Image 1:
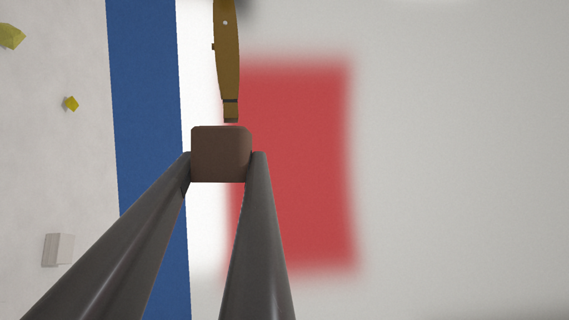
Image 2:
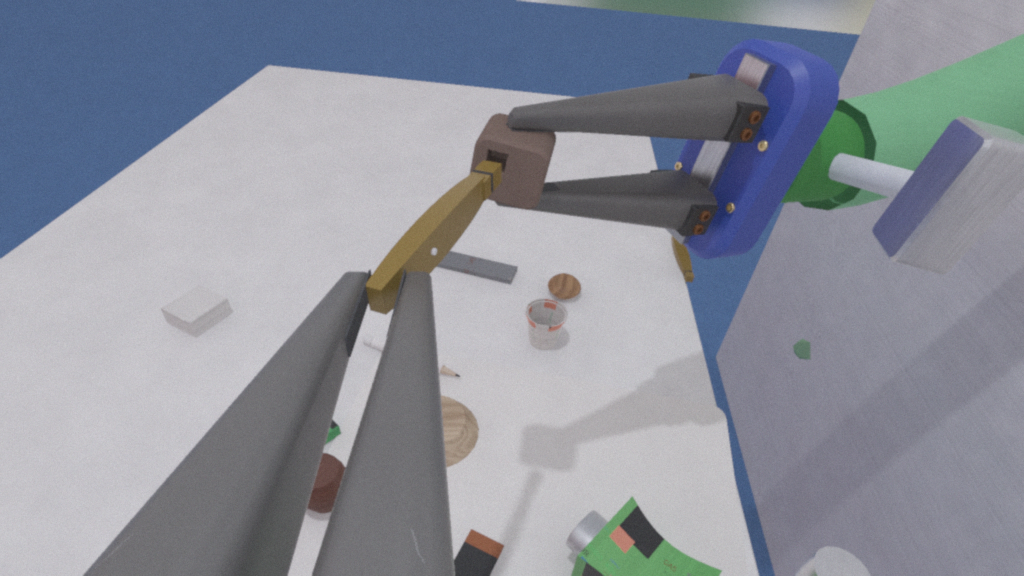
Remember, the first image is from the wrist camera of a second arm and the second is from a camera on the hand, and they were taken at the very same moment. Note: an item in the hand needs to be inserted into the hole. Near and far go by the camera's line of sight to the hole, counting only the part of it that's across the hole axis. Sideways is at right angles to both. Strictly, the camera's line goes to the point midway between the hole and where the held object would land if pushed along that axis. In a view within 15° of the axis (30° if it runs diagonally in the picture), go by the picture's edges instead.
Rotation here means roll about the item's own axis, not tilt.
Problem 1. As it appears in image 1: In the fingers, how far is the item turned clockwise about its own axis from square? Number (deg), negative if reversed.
1
